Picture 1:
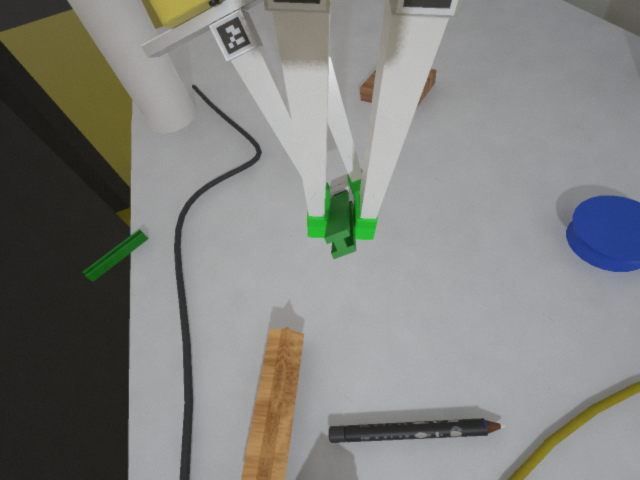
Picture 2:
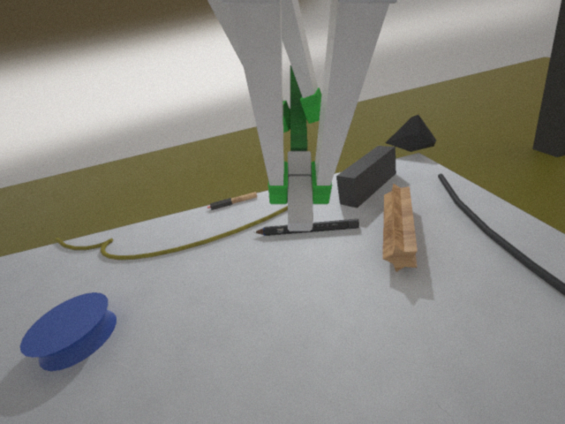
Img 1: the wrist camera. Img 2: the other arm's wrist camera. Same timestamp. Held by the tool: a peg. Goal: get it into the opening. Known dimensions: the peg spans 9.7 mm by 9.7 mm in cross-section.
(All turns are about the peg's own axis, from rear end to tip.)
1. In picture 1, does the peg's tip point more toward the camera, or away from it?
away
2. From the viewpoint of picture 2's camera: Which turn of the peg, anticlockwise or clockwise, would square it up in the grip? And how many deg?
25 deg anticlockwise
